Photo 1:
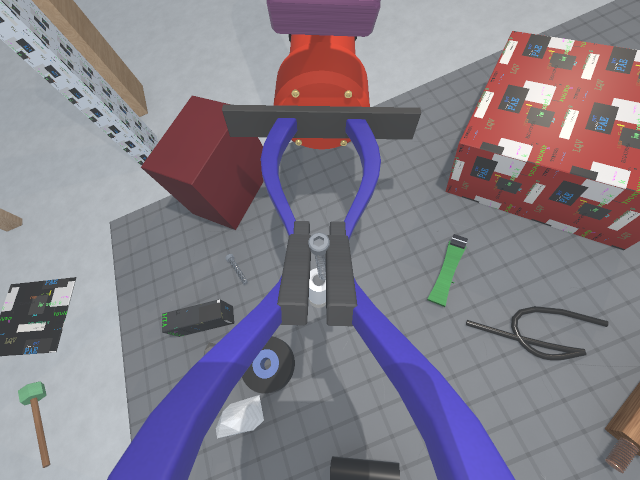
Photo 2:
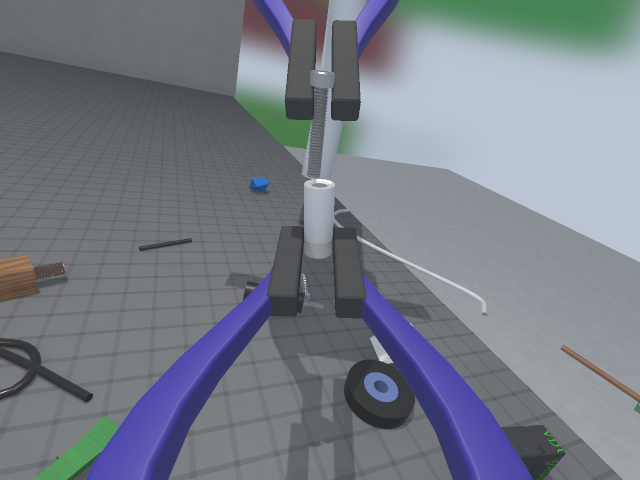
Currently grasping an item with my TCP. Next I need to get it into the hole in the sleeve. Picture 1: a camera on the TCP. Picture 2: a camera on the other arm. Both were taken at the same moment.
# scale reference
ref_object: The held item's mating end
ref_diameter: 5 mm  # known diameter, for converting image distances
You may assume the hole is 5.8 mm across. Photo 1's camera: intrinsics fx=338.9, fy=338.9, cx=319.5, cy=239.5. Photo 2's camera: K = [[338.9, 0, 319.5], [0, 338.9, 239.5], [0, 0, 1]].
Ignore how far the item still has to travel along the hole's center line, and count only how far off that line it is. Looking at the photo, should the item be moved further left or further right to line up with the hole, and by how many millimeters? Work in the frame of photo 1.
Further left, 2.3 mm
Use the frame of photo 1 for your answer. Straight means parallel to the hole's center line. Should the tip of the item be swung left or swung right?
It should be swung left.
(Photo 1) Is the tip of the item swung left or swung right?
It's swung right.
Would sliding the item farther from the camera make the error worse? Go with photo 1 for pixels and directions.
Yes
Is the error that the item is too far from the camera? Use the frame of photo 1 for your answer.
Yes
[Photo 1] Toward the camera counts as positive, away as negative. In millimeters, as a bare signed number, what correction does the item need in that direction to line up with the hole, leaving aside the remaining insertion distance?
0.8
